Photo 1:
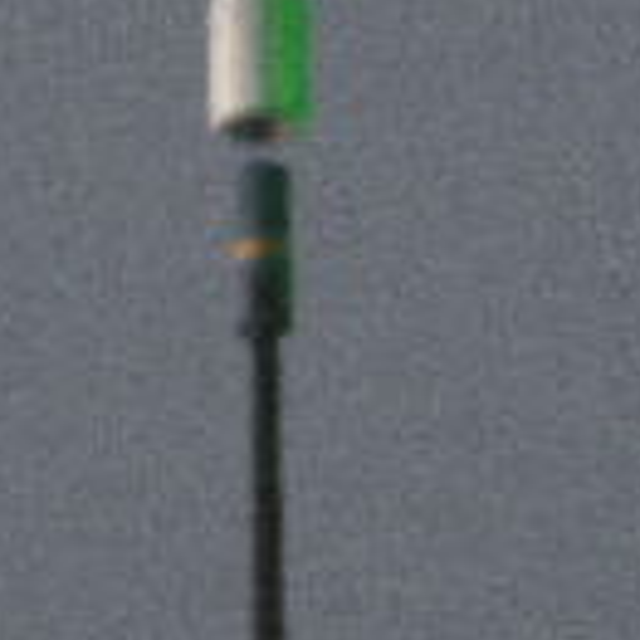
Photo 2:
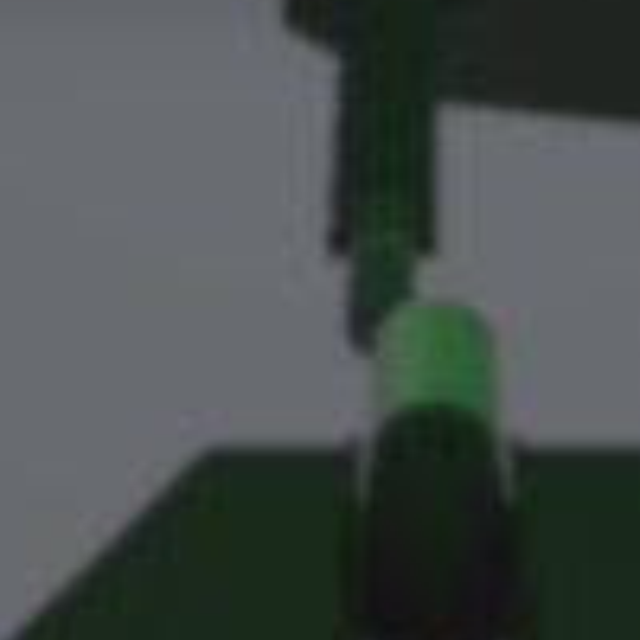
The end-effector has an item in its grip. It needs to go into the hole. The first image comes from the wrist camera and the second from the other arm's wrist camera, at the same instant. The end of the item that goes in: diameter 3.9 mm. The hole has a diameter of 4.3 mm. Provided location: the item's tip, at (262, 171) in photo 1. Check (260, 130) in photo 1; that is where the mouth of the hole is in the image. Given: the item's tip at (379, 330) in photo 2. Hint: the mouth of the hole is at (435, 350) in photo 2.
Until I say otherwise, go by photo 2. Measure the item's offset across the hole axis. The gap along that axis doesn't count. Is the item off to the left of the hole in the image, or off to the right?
It's off to the left.
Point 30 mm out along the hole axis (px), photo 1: (265, 552)
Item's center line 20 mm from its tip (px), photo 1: (266, 442)
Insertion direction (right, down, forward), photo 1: [0.00, -0.91, 0.41]
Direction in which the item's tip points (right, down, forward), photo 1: [0.00, -0.91, 0.41]
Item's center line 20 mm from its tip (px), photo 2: (386, 152)
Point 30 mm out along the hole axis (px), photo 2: (435, 93)
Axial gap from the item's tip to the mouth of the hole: 2 mm
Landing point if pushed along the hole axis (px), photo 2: (379, 348)
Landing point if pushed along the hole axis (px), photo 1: (262, 147)

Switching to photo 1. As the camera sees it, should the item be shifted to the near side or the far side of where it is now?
the near side

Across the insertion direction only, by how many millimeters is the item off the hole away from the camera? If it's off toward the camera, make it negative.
+3 mm
